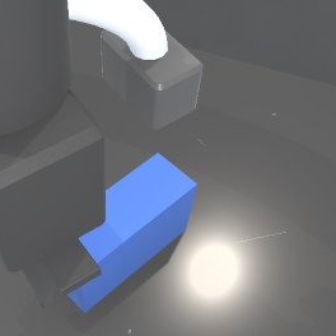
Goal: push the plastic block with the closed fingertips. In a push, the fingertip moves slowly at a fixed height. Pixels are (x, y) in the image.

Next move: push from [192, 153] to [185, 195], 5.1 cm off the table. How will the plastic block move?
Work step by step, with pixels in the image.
In the image, it goes mostly down.
The center of mass is at [121, 232]. Projected to the push's height, it's at [122, 213].
The push's line passes right of the center of mass.
Pushing down, right of the center of mass, turns it clockwise.
Answer: It slides, and turns clockwise by about 10° (seen from above).
